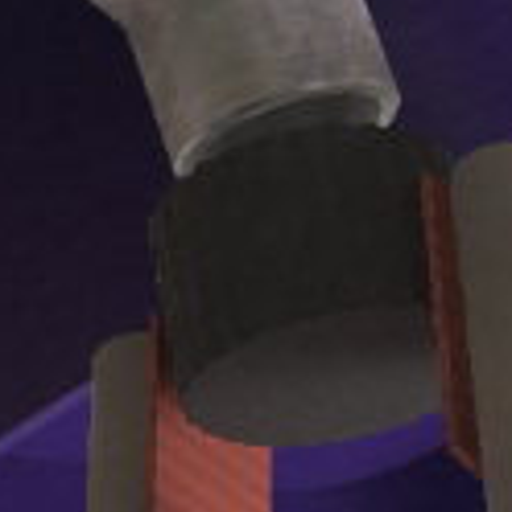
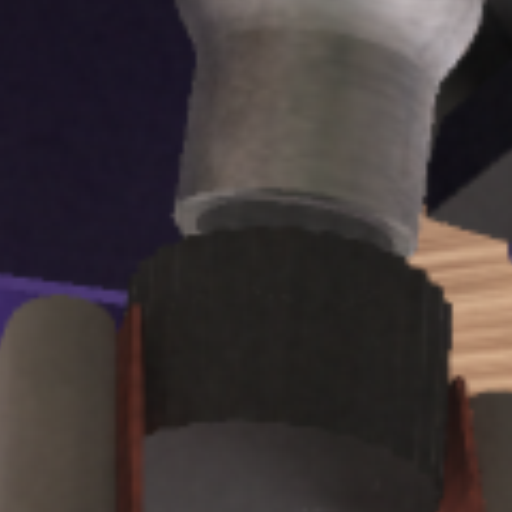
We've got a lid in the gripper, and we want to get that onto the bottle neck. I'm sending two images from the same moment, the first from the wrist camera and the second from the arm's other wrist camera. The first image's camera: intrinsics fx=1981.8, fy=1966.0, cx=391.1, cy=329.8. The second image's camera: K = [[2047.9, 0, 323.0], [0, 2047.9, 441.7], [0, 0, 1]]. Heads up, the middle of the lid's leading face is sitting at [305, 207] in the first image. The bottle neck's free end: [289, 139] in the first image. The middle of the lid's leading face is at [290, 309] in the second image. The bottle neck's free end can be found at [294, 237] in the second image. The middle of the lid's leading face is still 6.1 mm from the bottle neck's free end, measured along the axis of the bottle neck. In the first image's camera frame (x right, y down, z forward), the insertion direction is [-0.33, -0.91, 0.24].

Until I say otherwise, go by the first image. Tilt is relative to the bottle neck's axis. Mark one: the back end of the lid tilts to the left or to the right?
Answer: left

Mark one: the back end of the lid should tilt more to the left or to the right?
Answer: right

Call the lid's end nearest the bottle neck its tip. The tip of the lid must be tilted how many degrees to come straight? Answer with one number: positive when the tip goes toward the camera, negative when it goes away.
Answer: +10°

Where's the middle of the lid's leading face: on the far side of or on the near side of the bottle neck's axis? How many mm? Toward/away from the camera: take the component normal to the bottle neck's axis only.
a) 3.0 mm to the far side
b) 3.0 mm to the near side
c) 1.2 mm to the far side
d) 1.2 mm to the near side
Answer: d

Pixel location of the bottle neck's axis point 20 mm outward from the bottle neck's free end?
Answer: [372, 371]

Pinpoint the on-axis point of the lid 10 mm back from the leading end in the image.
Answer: [330, 321]

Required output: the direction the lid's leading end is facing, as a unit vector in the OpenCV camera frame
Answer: [-0.20, -0.89, 0.41]

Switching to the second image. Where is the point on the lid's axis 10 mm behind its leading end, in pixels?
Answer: [278, 430]

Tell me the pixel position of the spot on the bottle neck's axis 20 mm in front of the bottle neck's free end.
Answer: [261, 492]

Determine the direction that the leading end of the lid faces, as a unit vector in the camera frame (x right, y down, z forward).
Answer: [0.08, -0.91, 0.42]

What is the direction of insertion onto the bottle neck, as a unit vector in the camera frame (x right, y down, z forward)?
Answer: [0.12, -0.97, 0.22]

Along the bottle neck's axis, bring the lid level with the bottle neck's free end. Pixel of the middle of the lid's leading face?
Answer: [300, 232]

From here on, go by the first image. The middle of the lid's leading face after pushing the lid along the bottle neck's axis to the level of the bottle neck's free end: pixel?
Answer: [280, 137]

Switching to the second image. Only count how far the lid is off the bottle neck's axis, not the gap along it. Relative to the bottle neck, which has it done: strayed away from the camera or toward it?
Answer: toward
